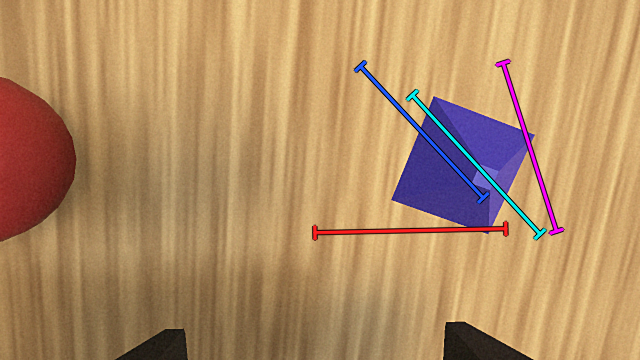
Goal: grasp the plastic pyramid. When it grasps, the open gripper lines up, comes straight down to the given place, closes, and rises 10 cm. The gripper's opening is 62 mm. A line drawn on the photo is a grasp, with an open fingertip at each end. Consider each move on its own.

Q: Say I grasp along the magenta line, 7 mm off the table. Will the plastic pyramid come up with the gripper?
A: No

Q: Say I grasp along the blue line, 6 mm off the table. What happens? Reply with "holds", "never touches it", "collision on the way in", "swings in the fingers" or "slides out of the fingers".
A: collision on the way in
